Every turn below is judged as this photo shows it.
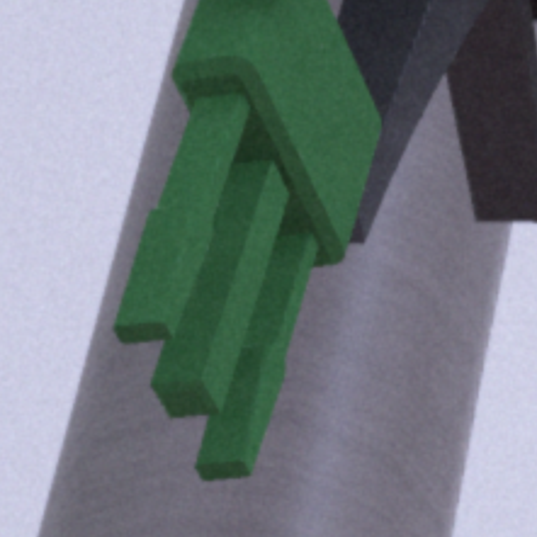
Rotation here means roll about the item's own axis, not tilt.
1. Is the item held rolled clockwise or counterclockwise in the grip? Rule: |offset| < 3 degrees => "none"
Counterclockwise
